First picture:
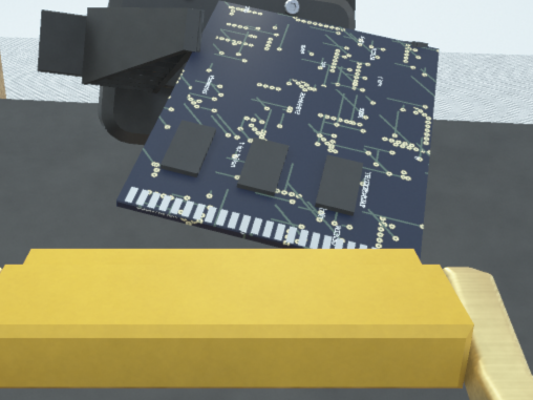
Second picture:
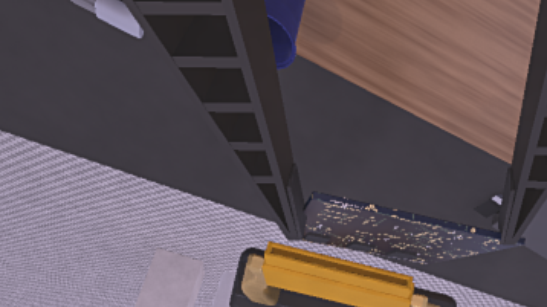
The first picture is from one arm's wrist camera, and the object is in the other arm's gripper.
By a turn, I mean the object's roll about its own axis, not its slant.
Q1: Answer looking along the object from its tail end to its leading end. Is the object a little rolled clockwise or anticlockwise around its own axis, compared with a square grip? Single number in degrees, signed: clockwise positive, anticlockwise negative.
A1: 7
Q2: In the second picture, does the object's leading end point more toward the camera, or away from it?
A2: away
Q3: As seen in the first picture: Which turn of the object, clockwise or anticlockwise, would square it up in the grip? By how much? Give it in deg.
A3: clockwise, 7°
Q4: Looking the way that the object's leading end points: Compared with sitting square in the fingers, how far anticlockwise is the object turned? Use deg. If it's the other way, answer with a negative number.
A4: -7
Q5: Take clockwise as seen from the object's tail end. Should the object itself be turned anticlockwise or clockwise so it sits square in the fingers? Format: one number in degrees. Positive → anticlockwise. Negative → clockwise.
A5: 7
